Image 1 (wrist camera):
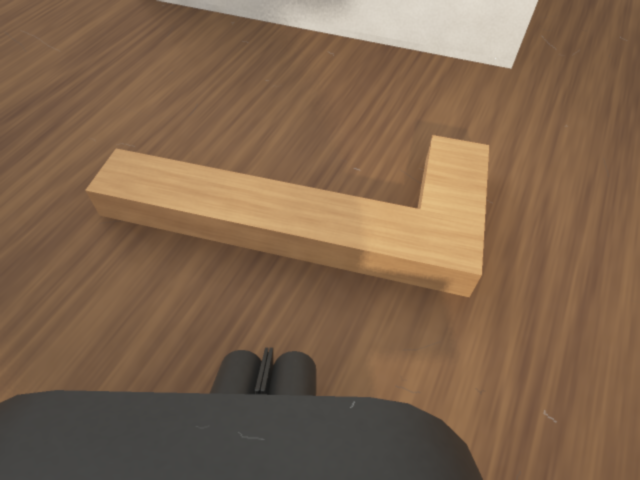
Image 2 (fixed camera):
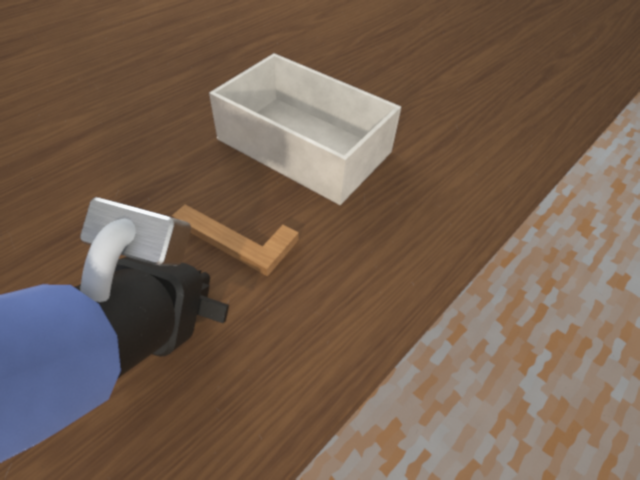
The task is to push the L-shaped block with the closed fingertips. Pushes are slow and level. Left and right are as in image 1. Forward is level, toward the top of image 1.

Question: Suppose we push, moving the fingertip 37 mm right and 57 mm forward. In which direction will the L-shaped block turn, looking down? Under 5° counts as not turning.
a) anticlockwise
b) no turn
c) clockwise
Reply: a

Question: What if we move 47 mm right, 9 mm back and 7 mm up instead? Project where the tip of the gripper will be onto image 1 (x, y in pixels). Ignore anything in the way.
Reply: (497, 406)
